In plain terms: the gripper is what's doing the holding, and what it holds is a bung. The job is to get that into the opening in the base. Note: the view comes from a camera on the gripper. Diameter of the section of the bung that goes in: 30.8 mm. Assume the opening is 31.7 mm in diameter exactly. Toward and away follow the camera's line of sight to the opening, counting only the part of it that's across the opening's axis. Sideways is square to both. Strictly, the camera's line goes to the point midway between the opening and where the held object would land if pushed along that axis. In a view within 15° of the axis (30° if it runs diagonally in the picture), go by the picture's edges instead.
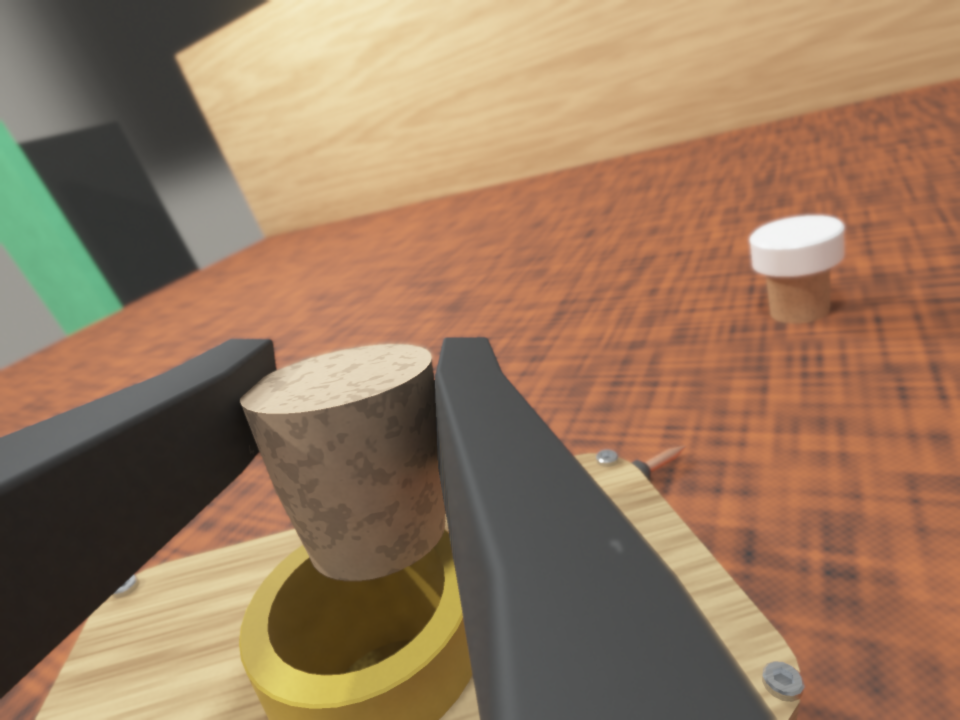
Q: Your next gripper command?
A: Swing the bung's rear end 6.6° to the near side, pivoting on its leading end. Shift the bung 6.7 mm left and 7.4 mm to the near side. Then guide it straight in.
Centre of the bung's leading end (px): [379, 533]
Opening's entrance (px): [357, 592]
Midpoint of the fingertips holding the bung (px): [361, 382]
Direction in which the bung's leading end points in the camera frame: [0.16, 0.94, 0.30]
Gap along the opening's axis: 4.6 mm
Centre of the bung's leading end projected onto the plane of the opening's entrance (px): [384, 551]
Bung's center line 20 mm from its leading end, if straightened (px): [354, 446]
